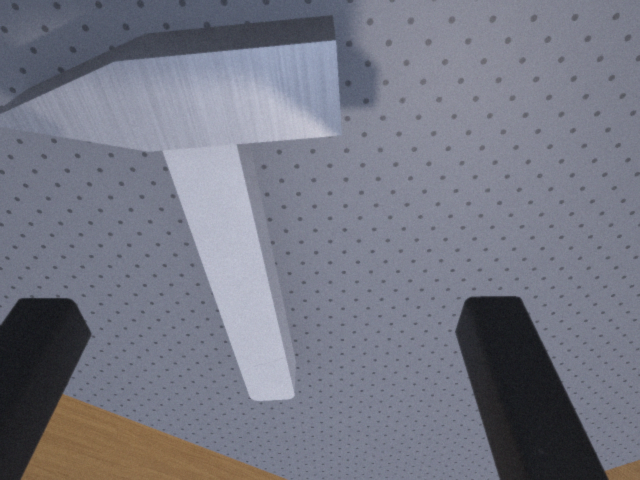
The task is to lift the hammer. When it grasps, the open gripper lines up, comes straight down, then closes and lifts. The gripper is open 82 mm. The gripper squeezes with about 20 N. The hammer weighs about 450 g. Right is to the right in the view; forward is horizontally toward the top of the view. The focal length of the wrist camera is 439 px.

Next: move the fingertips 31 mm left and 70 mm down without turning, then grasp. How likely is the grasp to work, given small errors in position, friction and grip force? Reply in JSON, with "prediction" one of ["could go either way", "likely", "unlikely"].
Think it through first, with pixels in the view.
Open fingertips: [77, 159] and [318, 158]
Their height above the table: 8 mm
Way in: clear.
The fingers overlap it by 11 mm from their tips.
Width at the pads: 22 mm
Once gripped, the pads press on it head-on.
Weight: about 450 g
Center of mass: [206, 111], 19 mm horizontally from the middle of where it's gripped
The pads can hold that.
Answer: {"prediction": "likely"}
